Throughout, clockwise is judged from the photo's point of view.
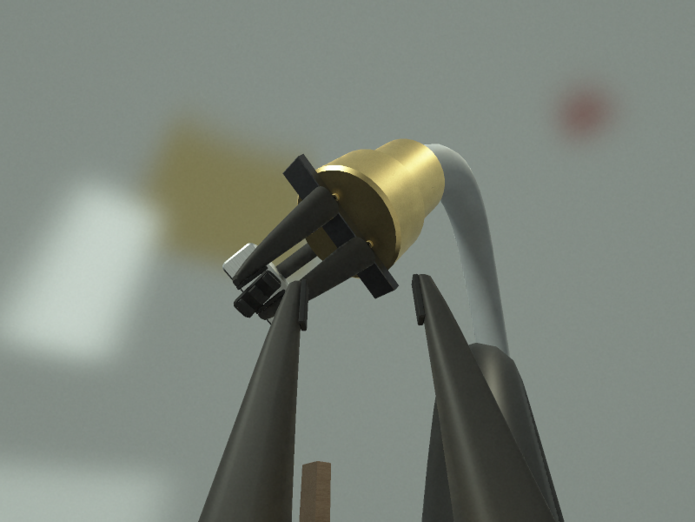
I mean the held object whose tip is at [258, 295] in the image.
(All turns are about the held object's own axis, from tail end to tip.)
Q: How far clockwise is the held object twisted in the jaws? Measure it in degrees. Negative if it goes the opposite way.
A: -9
